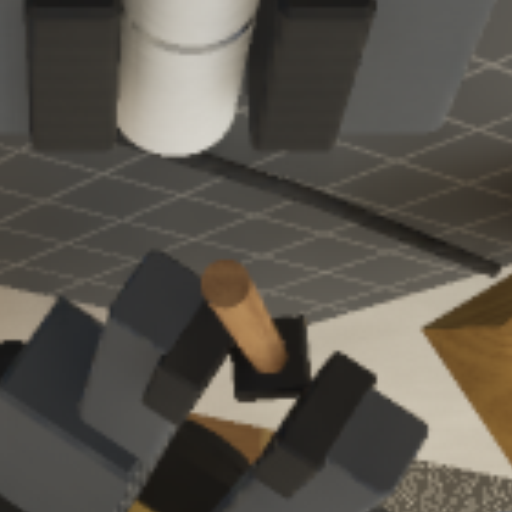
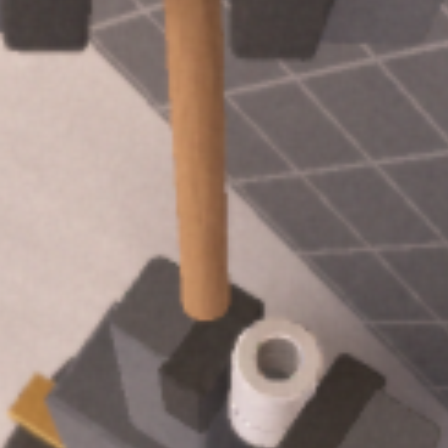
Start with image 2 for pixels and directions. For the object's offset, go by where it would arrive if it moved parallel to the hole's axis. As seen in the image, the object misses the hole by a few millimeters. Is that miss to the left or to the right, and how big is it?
To the left, 7.5 mm

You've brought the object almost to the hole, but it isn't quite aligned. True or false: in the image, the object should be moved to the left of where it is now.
False

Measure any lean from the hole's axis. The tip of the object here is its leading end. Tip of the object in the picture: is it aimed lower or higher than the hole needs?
lower
